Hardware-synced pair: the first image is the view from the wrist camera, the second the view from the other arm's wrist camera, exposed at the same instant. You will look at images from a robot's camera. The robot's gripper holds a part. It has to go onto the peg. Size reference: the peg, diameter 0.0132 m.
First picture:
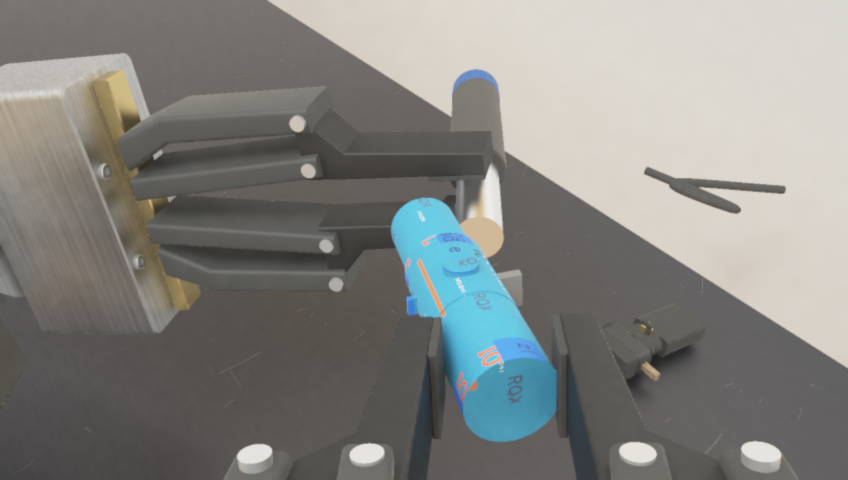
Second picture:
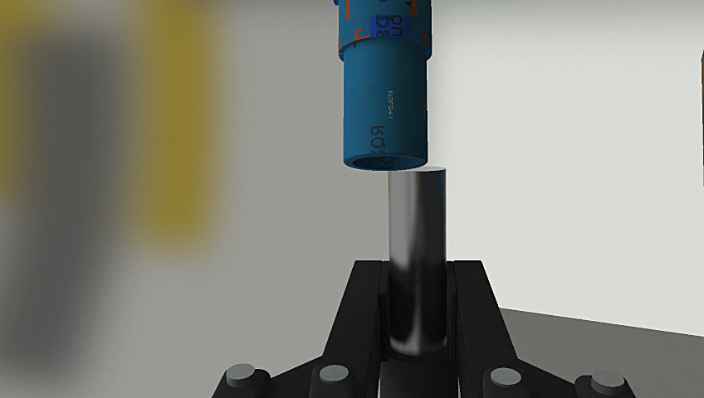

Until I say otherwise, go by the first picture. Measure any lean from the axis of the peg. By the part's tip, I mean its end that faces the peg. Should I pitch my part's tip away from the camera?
No.
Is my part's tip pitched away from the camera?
Yes.
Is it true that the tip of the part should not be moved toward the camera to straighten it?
No
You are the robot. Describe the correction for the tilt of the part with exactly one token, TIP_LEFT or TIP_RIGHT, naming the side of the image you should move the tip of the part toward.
TIP_RIGHT
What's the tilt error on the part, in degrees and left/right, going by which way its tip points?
16° left
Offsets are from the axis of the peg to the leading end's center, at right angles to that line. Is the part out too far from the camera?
No
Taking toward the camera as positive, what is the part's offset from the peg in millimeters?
4.0 mm
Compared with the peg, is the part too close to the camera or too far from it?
Too close
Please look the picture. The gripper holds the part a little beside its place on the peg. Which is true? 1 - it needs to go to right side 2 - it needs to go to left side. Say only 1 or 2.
1
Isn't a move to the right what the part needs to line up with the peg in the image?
Yes
